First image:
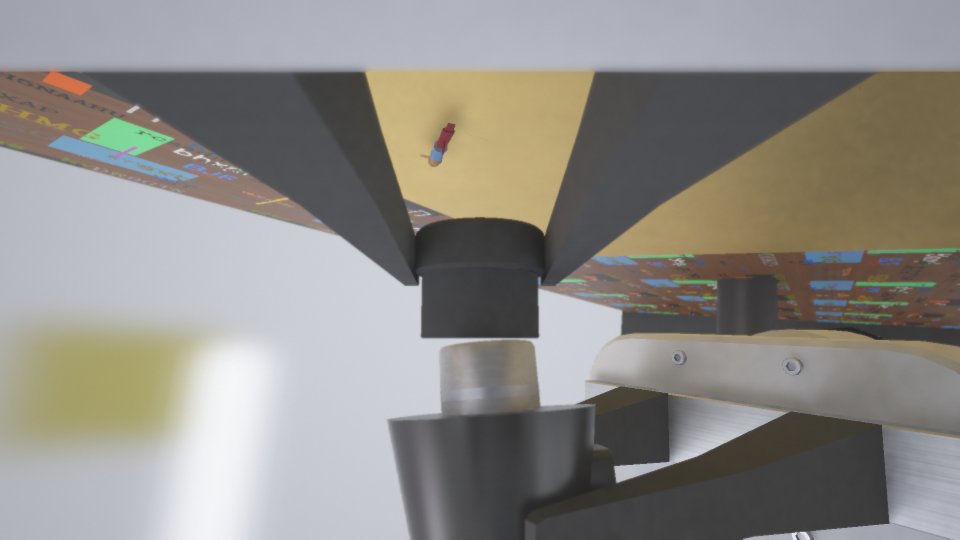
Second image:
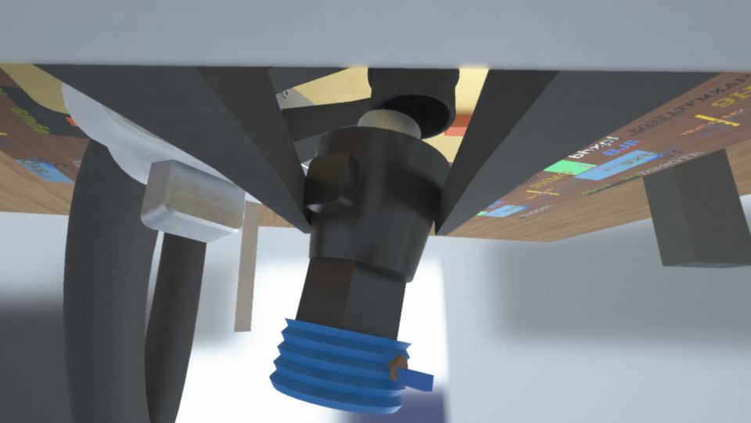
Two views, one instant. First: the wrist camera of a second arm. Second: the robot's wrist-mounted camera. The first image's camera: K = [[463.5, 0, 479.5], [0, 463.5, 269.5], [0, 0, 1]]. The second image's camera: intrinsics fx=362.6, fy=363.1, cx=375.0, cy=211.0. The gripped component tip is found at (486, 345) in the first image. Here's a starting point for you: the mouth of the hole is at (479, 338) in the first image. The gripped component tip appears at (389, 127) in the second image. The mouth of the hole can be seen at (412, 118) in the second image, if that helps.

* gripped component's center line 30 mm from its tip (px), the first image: (497, 506)
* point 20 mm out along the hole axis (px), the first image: (479, 432)
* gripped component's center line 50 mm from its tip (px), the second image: (357, 287)
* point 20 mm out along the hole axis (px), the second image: (411, 178)
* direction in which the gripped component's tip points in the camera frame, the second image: [0.19, -0.93, 0.31]
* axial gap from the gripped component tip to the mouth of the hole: 1.5 mm
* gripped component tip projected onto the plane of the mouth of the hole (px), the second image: (389, 123)
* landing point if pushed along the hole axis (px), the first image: (486, 338)

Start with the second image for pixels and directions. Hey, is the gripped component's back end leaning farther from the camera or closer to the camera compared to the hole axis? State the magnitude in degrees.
farther, 0.4°

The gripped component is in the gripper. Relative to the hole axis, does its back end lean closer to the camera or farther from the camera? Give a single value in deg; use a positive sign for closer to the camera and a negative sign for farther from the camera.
-0.4

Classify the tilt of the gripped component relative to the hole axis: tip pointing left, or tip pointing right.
right

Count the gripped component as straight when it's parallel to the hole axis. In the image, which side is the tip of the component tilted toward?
Right

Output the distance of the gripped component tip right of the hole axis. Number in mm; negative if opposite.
-6.8

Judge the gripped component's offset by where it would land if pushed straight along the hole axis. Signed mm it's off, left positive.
6.8 mm

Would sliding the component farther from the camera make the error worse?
Yes

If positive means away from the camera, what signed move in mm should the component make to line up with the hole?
-2.7 mm

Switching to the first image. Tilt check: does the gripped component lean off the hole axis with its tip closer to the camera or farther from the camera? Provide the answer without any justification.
farther

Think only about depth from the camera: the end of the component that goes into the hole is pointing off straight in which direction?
Away from the camera
